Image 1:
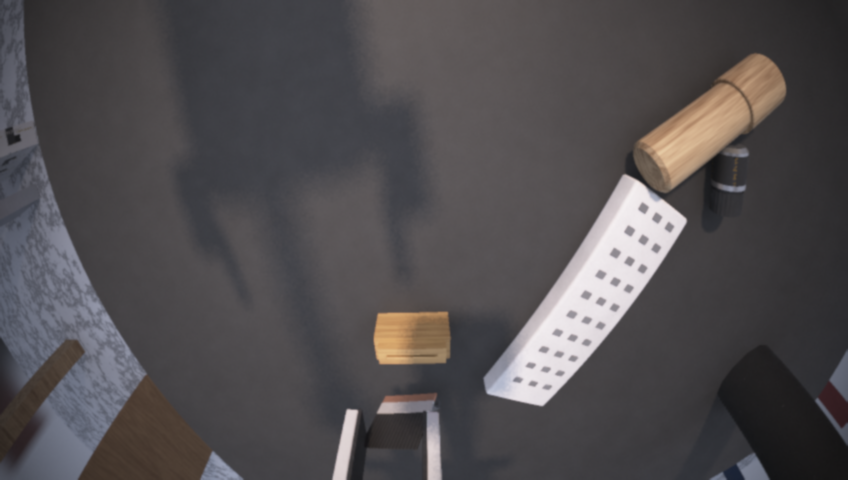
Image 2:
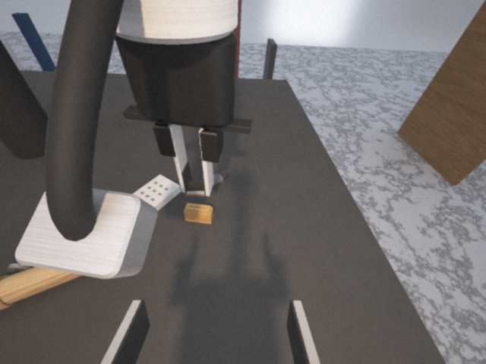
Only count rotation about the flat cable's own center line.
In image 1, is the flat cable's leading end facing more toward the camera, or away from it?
Away

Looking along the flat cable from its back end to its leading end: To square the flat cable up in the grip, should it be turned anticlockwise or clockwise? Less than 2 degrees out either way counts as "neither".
Clockwise
